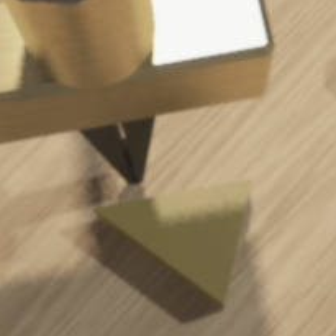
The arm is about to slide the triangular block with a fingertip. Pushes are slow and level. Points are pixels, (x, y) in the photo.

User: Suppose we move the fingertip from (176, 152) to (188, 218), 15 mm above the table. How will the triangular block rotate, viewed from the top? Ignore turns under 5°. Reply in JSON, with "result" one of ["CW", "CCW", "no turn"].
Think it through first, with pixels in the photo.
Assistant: In the photo, it goes mostly down.
The center of mass is at (189, 234).
The push's line passes through the center of mass.
Pushing down, through the center of mass, slides it with almost no turn.
Answer: {"result": "no turn"}
